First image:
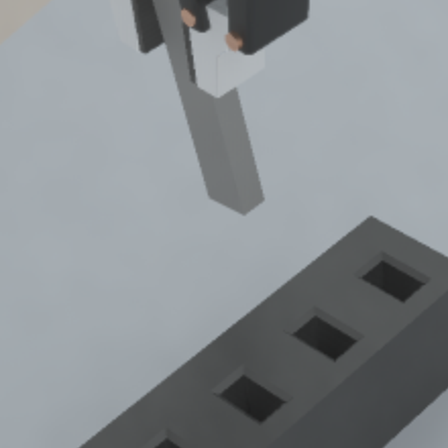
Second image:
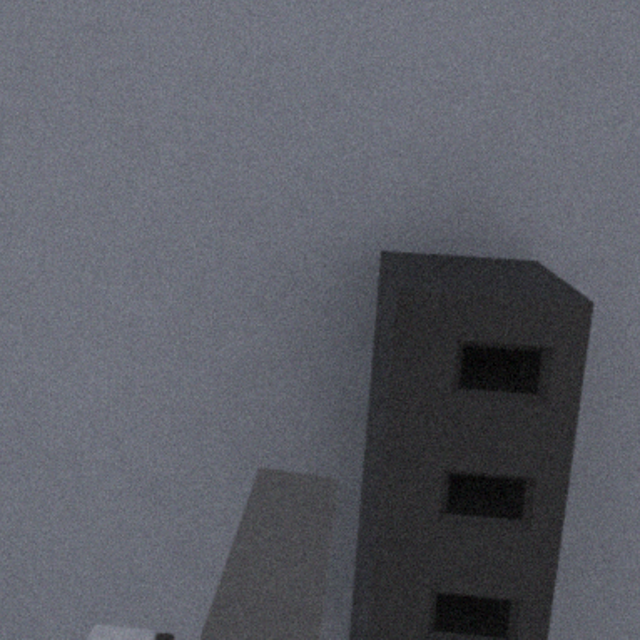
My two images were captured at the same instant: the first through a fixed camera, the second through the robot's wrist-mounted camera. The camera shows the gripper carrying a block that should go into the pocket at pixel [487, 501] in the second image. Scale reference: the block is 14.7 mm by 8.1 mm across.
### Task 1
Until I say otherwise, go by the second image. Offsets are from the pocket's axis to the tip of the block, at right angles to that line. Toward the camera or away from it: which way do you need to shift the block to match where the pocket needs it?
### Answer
Away
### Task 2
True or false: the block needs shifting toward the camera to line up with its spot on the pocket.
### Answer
False
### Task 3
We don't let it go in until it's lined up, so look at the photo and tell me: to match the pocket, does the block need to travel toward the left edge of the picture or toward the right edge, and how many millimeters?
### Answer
Toward the right edge, 35.9 mm
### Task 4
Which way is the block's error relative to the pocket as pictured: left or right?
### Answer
Left
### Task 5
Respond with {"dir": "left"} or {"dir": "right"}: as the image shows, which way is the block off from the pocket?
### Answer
{"dir": "left"}
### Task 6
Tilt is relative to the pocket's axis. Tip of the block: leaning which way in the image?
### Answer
Right
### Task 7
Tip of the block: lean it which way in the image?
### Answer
Left
